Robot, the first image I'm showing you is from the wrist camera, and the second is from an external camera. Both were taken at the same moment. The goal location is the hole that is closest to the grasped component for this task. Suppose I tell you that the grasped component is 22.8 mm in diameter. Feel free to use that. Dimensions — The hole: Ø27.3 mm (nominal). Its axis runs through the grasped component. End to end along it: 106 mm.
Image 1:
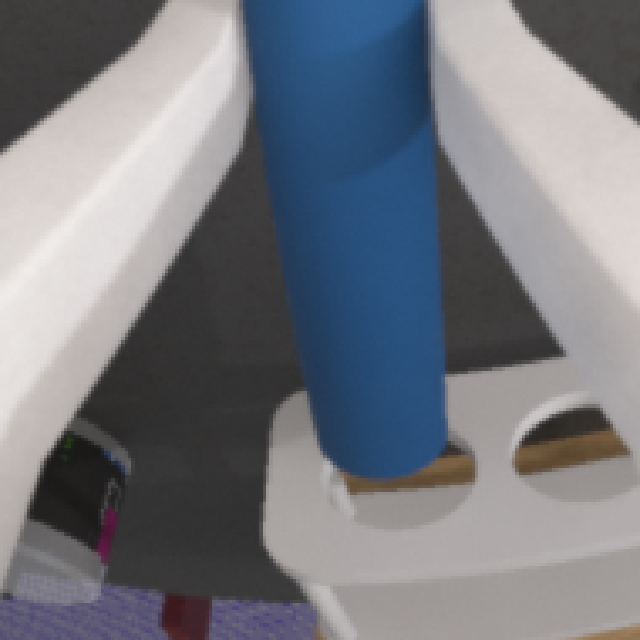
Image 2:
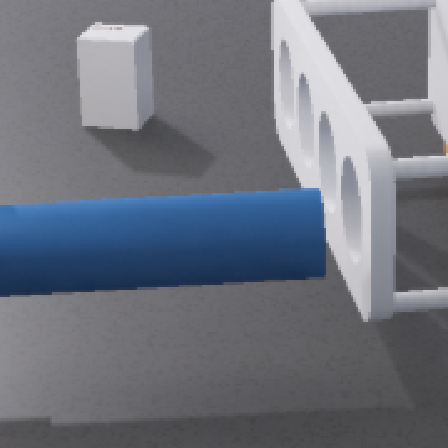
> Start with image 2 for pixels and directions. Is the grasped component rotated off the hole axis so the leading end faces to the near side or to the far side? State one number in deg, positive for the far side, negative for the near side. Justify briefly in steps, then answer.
If it were straight, the grasped component would be seen about 81° from end-on
It's seen about 85° from end-on
Its back end leans 85 - 81 = 4° to the far side, so its leading end points to the near side
Answer: -4
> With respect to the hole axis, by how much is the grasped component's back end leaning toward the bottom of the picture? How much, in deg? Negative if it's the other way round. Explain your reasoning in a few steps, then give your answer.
Leading end at (321, 232)
50 mm back along its center line: (121, 244)
If it were straight, that would be at (122, 249)
The difference has a component of 5.1 px toward the top of the picture
At about 4.01 px/mm, that's 5.1 / 4.01 = 1.3 mm
Its back end leans asin(1.3 / 50) = 1° that way, so its leading end points toward the bottom of the picture
Answer: -1
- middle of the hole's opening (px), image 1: (399, 472)
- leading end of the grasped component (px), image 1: (381, 432)
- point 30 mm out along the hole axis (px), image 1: (375, 389)
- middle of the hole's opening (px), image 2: (351, 209)
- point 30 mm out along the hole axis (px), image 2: (233, 219)
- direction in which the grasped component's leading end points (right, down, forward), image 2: [1.00, -0.06, 0.05]
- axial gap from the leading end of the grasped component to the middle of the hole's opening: 8.1 mm
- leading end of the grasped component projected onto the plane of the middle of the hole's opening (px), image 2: (353, 230)
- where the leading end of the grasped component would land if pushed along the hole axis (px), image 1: (388, 452)
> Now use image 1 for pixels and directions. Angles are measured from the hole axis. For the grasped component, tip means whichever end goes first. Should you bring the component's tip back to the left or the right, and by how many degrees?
The right, 4°
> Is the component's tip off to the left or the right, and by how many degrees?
The left, 4°
